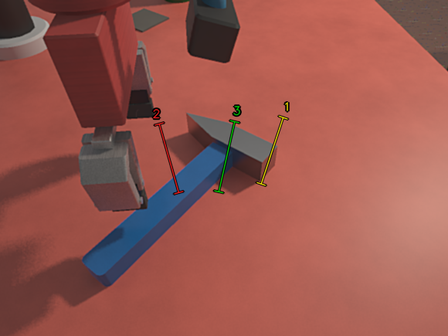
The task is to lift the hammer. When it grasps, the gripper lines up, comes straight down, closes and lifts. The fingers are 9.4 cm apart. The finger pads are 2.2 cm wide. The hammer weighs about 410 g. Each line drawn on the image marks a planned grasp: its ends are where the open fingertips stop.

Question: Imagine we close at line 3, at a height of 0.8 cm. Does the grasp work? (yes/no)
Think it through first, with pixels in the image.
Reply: Open fingertips: (218, 191) and (234, 121)
Way in: clear.
The fingers overlap it by 1.7 cm from their tips.
Width at the pads: 5.2 cm
Once gripped, the pads press on it about 30° from head-on.
Weight: about 410 g
Center of mass: (228, 151), 0.2 cm horizontally from the middle of where it's gripped
The pads can hold that.
Answer: yes
